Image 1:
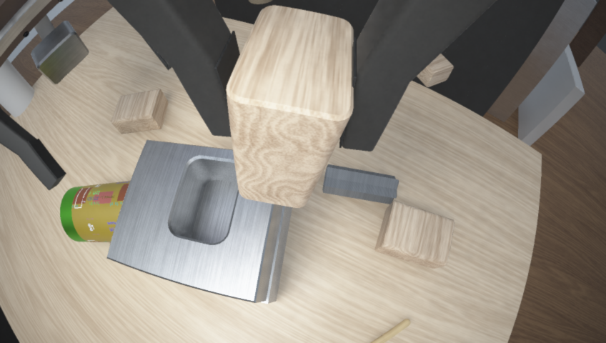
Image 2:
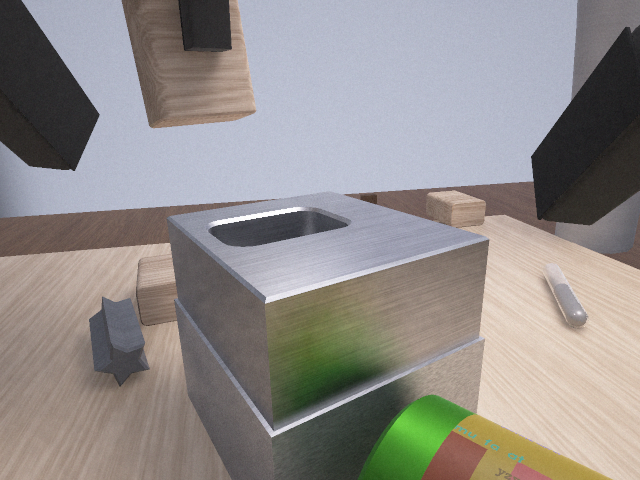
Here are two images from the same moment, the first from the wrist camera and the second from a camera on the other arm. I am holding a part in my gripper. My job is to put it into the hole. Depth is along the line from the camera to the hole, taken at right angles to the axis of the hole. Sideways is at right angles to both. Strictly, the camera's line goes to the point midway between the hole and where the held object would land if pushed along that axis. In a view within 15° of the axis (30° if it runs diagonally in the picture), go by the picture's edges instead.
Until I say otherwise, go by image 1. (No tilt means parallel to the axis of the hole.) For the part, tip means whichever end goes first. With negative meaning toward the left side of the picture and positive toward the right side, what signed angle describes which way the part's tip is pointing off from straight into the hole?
-8.5°
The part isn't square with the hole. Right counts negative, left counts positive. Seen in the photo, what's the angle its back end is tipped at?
-8.5°
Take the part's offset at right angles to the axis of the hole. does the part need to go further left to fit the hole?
yes
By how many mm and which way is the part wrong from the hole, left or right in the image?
38 mm right
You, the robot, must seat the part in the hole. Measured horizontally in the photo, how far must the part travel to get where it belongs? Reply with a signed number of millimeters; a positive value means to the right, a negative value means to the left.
-38 mm
